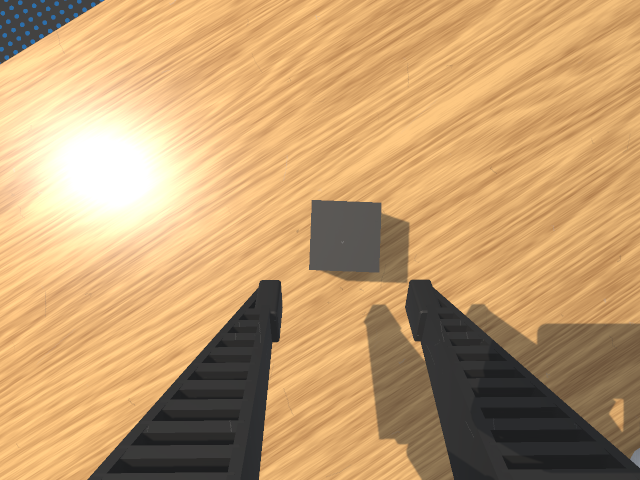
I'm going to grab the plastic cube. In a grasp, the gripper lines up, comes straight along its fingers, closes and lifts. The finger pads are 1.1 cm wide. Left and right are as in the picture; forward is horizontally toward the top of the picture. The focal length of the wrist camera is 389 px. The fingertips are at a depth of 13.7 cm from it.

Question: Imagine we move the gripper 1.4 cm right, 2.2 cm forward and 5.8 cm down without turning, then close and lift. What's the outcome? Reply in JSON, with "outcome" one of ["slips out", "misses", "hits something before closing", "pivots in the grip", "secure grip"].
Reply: {"outcome": "hits something before closing"}
